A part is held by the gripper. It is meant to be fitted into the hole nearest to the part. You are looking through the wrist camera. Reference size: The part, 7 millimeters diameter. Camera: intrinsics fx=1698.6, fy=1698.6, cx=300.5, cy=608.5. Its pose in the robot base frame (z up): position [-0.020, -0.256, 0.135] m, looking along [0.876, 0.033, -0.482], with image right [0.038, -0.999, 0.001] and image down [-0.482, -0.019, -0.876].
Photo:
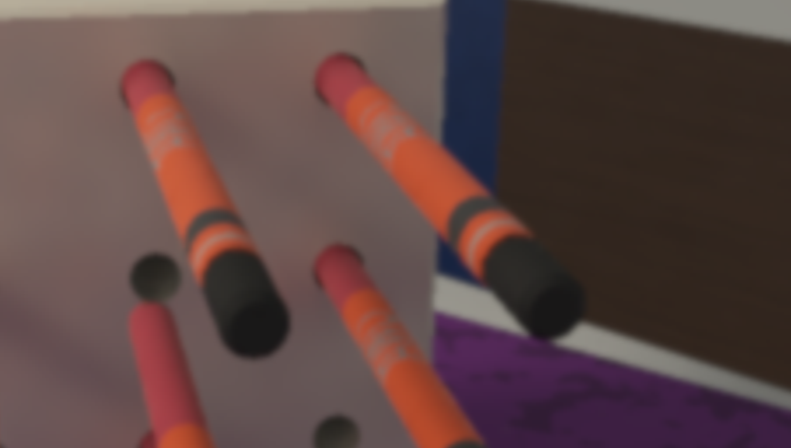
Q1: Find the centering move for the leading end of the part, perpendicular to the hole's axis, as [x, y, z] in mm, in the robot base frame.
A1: [0.4, -2.1, 2.2]
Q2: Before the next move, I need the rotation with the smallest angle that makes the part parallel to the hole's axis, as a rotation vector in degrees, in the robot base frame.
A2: [0, 0, 0]
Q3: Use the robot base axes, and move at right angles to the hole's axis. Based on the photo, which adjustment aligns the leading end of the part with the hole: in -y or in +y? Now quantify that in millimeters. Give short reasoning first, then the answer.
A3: Move right ≈ 2.6 mm, along [0.20, -0.95, 0.24]
Move away from the camera ≈ -1.6 mm, along [0.05, -0.24, -0.97]
y: 2.6 × -0.95 + -1.6 × -0.24 = -2.1 mm
So: -y, 2.1 mm
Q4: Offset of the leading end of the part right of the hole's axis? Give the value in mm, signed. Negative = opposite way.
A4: -2.6
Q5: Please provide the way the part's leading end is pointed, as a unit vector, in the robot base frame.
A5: [0.98, 0.20, 0.00]
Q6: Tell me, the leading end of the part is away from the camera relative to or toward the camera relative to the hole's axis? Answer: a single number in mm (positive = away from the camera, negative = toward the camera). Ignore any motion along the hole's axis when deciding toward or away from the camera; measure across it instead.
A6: +1.6
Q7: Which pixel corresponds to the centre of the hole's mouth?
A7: (155, 278)
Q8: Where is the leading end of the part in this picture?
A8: (145, 301)
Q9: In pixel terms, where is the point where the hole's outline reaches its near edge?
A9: (148, 253)
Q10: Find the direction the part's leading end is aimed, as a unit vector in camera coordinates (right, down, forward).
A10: [-0.17, -0.48, 0.86]
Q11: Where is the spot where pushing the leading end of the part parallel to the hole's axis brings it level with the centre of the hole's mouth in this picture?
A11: (143, 292)
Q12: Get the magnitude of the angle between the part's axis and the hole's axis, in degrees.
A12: 0 degrees
